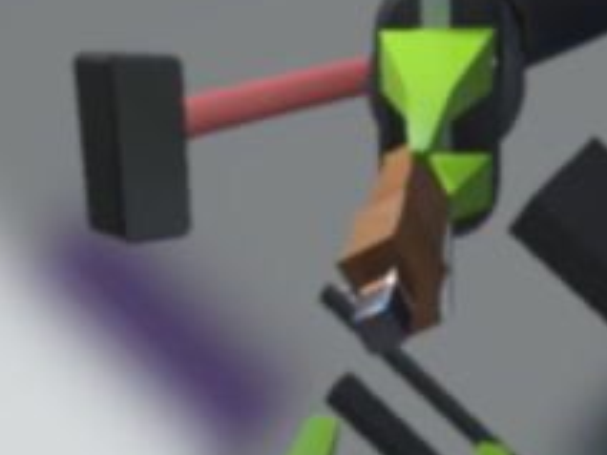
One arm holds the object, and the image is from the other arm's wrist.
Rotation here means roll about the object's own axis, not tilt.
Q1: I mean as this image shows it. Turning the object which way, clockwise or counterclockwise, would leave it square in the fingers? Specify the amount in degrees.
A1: clockwise, 27 deg

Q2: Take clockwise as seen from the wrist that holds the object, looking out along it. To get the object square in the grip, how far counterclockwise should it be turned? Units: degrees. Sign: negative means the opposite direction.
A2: +27

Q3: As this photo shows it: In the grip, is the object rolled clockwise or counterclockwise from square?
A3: counterclockwise

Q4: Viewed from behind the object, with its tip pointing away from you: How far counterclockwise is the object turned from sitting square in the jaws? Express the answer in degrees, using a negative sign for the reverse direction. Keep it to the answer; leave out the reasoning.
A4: -27
